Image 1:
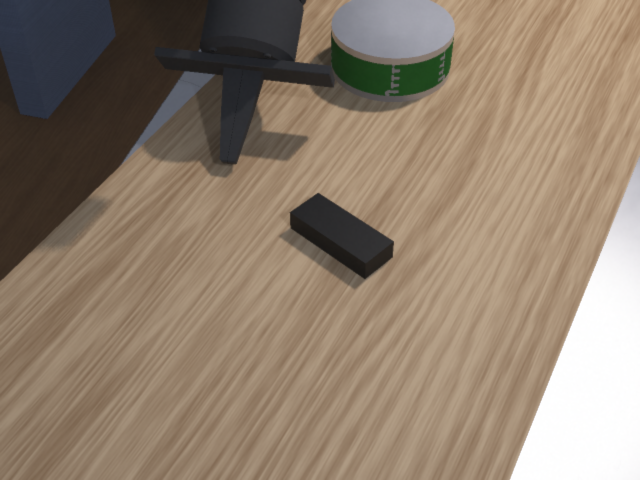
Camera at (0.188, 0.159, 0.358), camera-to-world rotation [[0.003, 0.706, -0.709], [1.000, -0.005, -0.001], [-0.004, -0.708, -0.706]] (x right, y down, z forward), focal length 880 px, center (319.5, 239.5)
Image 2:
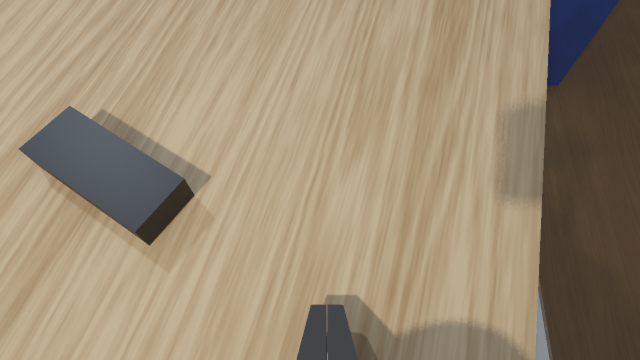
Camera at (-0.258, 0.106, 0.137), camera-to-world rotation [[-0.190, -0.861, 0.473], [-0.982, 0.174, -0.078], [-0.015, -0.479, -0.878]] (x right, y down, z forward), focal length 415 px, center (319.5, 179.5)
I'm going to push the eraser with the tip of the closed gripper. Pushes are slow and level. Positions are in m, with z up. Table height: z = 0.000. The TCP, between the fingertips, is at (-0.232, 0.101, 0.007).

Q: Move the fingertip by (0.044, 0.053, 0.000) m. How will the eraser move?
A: It slides along with almost no turn.
